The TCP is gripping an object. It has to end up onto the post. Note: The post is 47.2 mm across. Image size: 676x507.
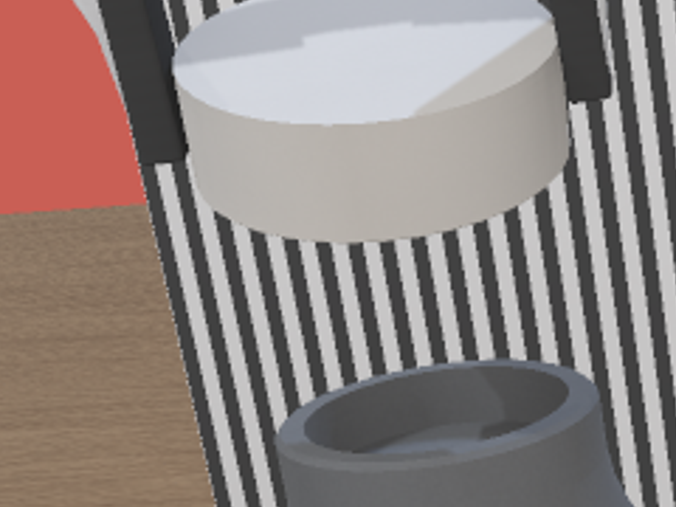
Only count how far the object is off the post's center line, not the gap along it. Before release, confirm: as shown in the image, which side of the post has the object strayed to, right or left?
Left

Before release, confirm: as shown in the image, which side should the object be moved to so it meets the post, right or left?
Right

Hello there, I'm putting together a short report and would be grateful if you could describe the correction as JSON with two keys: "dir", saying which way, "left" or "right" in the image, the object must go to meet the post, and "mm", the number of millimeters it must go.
{"dir": "right", "mm": 1}

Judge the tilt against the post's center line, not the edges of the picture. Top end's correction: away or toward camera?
away

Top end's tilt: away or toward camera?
toward

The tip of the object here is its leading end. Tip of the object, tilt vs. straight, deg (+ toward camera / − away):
-13°

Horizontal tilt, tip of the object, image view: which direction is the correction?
Right

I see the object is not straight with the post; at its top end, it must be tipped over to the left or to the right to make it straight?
It must be tipped to the left.

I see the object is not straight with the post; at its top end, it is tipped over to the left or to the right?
It is tipped to the right.
